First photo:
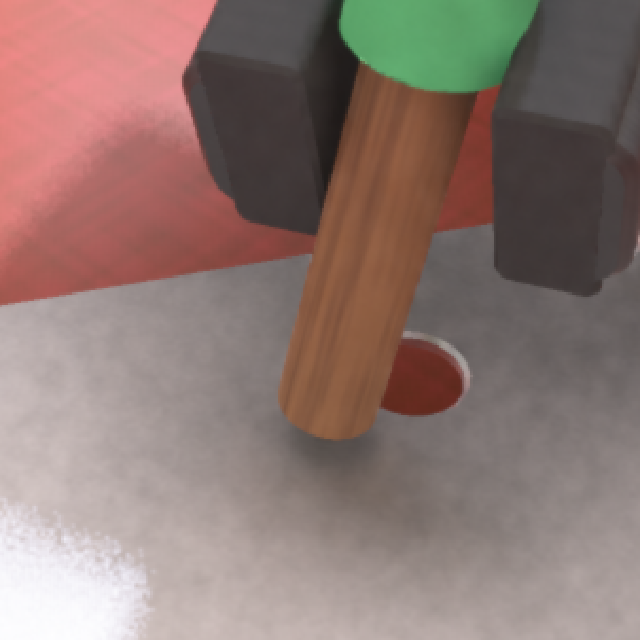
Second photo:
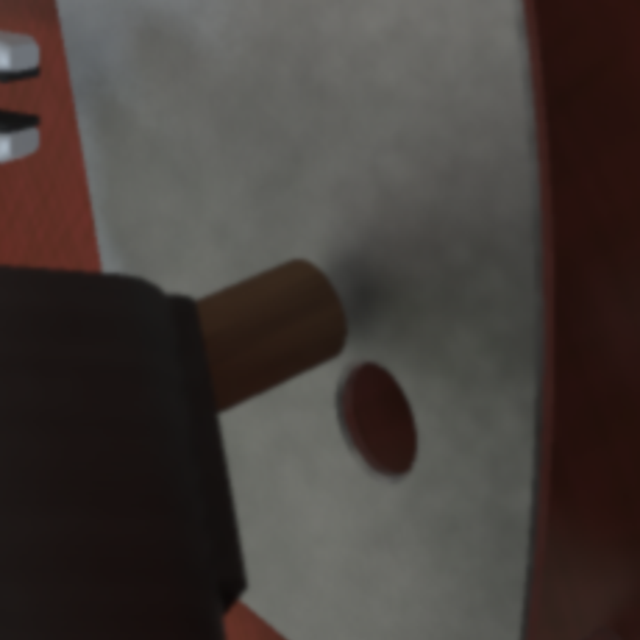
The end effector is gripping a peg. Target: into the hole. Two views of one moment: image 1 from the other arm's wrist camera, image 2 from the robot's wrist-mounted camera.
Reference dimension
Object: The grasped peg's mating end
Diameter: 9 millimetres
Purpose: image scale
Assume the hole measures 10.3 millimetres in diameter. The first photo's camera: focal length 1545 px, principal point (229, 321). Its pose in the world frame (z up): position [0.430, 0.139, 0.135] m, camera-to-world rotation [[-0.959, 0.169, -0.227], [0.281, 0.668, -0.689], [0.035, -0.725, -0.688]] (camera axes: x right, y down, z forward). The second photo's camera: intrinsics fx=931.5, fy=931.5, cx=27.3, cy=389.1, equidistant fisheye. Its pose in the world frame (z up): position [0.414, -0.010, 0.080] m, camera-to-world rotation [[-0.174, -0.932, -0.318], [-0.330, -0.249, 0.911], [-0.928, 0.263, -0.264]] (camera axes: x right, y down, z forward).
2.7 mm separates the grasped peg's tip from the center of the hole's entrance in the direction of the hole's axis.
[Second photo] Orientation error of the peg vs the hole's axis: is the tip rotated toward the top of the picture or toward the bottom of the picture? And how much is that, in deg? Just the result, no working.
Up, 7.1°

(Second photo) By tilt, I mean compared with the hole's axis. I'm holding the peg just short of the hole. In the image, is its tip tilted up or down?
Up
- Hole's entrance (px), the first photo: (410, 372)
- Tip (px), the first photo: (327, 402)
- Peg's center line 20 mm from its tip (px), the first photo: (377, 225)
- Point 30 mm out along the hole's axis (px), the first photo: (454, 108)
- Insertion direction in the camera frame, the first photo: [-0.04, 0.72, 0.69]
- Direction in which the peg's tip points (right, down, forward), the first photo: [-0.16, 0.75, 0.65]
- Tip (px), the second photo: (312, 309)
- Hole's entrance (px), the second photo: (374, 422)
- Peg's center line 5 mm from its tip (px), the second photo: (265, 330)
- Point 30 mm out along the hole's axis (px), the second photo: (50, 535)
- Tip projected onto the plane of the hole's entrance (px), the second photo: (338, 301)
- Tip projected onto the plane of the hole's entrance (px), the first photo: (324, 423)

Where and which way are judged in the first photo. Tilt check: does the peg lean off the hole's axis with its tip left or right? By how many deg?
Left, 6.6°

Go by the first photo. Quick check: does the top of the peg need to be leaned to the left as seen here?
Yes.
